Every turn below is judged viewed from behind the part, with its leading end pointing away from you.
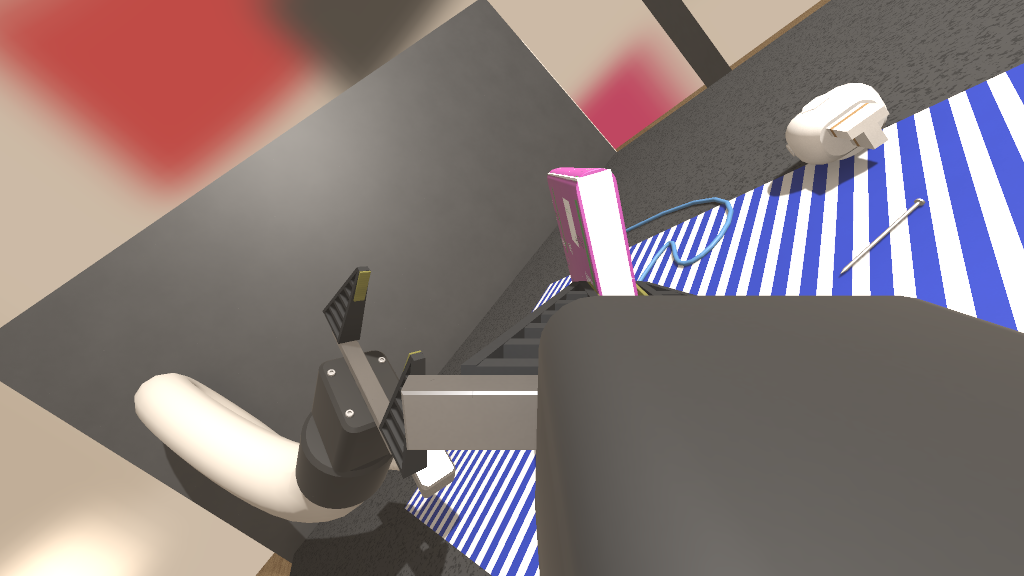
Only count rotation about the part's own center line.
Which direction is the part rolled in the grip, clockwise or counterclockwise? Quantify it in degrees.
counterclockwise, 16 degrees
